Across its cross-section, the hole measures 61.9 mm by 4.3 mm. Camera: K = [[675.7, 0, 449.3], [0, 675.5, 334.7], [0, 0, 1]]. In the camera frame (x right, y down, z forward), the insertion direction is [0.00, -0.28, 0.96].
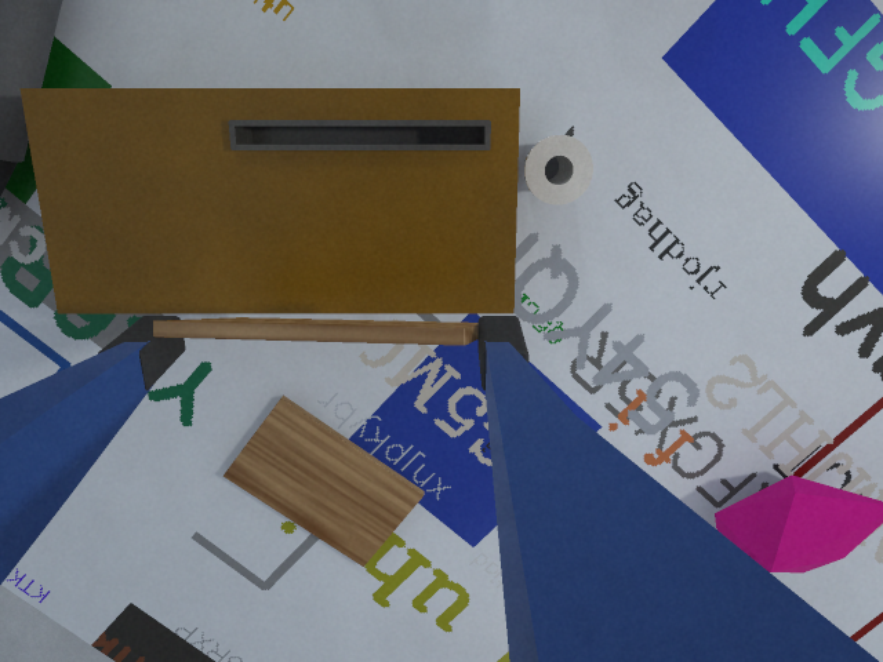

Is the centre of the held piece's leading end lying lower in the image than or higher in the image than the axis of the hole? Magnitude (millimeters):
44.3 mm lower
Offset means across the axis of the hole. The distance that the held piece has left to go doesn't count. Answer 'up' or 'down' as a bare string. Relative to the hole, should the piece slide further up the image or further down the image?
up
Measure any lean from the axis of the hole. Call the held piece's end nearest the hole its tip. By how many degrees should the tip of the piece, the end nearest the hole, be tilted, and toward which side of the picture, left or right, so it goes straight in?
9° to the left
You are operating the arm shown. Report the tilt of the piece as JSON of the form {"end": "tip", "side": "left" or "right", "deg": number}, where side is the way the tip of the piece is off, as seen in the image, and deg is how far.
{"end": "tip", "side": "right", "deg": 9}
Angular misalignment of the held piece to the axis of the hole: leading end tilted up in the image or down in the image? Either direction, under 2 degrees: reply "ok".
down
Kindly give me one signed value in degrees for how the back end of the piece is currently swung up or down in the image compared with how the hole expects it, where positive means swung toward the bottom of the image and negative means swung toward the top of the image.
-13°
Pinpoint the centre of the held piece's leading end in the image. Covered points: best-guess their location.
[359, 326]
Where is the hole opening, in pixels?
[360, 135]
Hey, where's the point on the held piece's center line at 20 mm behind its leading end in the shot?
[332, 329]
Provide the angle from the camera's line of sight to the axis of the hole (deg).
7
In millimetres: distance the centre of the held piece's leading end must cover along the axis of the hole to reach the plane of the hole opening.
Unclear from nearly end-on: about 4 to 22 mm. A side view would settle it.
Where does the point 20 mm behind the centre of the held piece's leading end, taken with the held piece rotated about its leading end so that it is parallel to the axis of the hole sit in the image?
[347, 351]
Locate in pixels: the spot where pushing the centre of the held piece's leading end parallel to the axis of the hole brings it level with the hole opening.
[368, 308]
